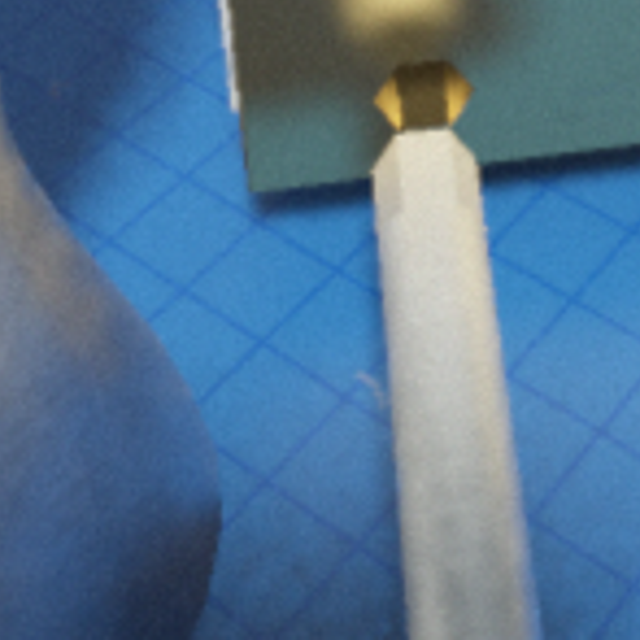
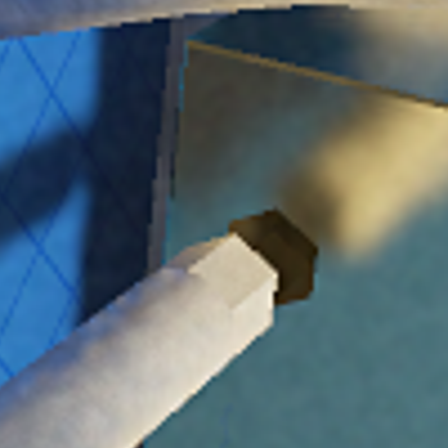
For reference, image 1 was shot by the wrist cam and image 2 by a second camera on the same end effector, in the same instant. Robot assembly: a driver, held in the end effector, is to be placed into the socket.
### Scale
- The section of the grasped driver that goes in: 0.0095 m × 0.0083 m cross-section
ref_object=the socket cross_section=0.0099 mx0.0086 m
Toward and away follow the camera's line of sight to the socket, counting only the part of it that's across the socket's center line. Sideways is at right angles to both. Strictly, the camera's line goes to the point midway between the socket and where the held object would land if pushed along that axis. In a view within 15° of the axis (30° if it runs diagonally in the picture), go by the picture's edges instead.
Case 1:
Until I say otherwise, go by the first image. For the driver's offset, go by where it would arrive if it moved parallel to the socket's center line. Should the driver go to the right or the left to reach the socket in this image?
The right
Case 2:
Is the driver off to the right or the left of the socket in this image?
The left
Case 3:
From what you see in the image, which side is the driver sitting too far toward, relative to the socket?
The left
